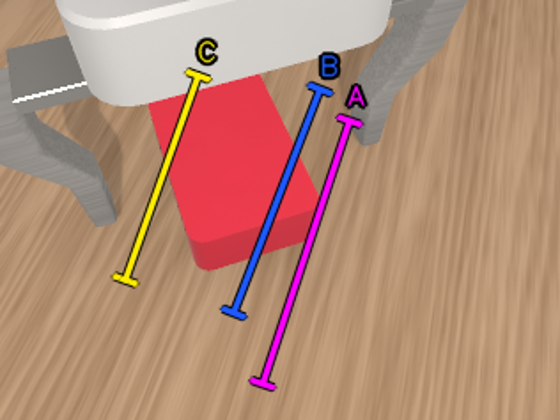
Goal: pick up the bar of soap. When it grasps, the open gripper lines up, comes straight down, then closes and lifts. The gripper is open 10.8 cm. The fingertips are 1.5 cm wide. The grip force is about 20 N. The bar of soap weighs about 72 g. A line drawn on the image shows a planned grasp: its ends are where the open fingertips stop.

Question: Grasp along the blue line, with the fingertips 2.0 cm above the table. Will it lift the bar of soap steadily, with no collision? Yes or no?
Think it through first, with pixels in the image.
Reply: Open fingertips: (233, 312) and (320, 89)
Way in: clear.
The fingers overlap it by 0.3 cm from their tips.
They meet a corner or a slope.
That's too steep for friction to hold.
Answer: No
